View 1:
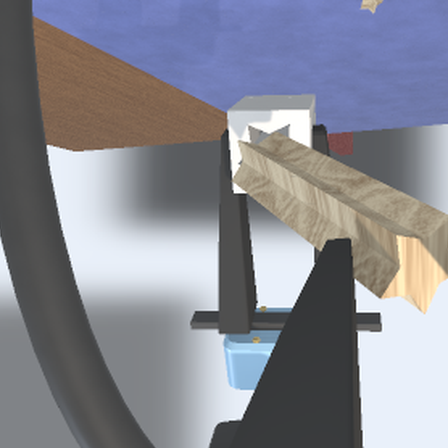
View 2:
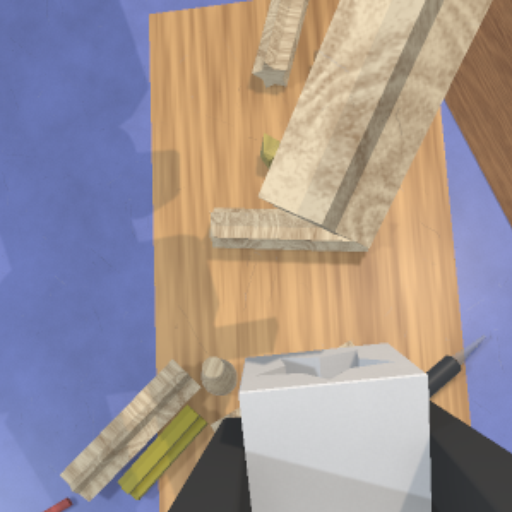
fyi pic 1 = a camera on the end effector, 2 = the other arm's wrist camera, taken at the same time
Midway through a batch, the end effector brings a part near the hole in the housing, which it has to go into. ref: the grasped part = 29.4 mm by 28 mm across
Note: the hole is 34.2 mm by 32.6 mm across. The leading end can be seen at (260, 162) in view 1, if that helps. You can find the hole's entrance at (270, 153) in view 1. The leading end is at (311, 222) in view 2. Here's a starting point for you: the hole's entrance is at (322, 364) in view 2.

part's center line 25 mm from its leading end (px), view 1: (283, 177)
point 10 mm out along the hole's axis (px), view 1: (267, 157)
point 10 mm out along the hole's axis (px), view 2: (319, 324)
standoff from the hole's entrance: 34.6 mm
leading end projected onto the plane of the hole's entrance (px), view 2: (321, 361)
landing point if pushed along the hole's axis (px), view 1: (269, 146)
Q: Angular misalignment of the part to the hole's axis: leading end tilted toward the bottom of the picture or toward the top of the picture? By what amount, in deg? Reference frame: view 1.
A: 1.3° up
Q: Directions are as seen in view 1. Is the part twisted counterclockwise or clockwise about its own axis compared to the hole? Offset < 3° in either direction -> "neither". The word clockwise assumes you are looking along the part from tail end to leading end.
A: counterclockwise
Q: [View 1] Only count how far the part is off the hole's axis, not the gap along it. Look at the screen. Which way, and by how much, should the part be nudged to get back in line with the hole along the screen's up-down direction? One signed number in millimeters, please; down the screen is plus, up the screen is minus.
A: +3.6 mm
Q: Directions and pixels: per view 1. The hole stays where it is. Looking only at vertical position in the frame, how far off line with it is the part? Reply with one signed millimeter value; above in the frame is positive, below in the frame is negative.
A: +3.6 mm
